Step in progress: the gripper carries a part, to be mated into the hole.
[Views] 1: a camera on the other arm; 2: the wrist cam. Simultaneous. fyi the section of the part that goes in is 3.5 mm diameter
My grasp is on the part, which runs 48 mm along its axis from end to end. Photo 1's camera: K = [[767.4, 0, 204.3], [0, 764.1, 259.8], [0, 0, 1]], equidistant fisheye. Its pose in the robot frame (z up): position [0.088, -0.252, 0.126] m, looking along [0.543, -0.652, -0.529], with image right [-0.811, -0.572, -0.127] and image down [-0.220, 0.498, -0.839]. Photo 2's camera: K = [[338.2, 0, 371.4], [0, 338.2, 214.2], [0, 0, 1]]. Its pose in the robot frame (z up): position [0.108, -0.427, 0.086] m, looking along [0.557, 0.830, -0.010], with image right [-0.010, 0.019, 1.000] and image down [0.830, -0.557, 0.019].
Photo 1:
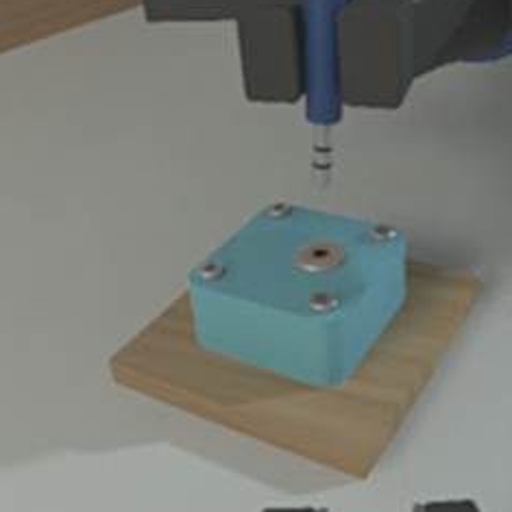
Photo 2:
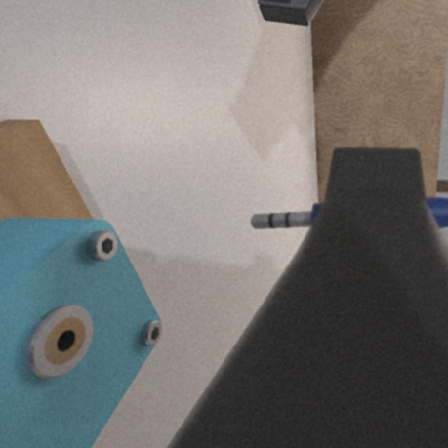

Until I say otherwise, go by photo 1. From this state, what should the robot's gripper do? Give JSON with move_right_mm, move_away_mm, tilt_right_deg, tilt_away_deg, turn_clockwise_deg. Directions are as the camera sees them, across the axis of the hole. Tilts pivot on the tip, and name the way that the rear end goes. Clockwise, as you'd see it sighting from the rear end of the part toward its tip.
{"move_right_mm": -1.1, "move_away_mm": 25.3, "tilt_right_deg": -5, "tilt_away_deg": 2, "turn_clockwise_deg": 0}
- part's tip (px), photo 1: (321, 184)
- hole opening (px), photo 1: (320, 253)
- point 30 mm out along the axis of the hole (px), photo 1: (313, 138)
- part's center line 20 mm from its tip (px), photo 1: (324, 87)
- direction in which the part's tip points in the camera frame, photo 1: [0.05, 0.82, 0.57]
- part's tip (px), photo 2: (252, 221)
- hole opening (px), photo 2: (66, 340)
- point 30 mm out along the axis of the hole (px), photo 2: (222, 344)
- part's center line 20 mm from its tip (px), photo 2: (342, 217)
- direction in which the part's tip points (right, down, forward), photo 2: [-1.00, 0.05, 0.07]
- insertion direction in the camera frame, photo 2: [-1.00, -0.02, 0.01]
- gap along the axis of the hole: 31.5 mm
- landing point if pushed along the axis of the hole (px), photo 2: (111, 219)
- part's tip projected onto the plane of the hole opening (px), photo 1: (328, 316)
